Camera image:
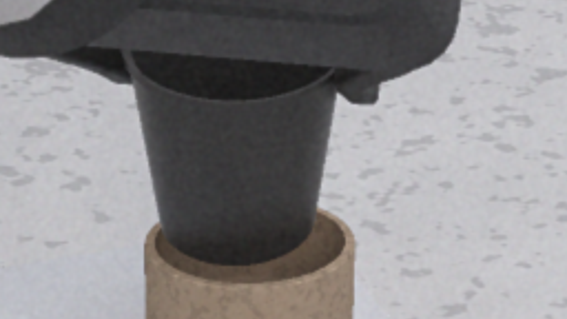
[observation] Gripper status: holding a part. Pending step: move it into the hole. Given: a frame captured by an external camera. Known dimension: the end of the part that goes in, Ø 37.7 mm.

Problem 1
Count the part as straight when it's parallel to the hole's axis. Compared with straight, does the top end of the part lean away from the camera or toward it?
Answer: toward
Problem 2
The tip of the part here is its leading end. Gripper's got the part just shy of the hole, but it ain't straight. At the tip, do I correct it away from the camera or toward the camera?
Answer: Toward
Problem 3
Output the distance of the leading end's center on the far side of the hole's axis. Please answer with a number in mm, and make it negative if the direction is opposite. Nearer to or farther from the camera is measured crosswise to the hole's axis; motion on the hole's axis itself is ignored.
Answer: 4.1
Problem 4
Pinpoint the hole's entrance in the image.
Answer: (250, 240)
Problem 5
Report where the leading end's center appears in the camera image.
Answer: (238, 217)
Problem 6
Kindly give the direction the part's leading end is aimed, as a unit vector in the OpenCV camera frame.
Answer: [-0.08, 0.85, 0.52]
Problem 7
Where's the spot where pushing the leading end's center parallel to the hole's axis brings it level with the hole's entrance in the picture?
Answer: (237, 232)
